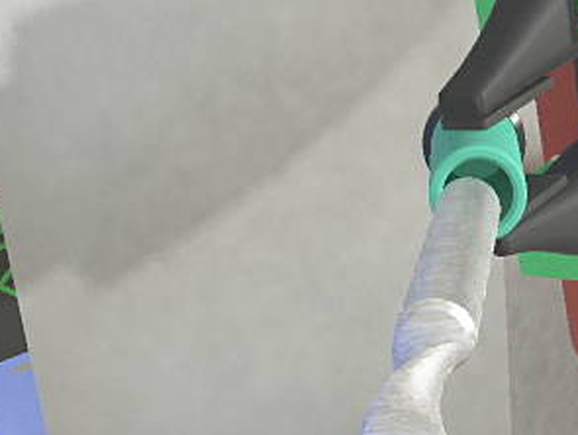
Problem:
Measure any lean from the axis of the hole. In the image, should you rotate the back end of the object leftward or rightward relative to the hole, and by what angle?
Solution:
Rightward, 6°
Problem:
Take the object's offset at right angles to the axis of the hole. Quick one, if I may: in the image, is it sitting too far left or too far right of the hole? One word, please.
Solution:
left
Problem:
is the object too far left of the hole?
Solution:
yes
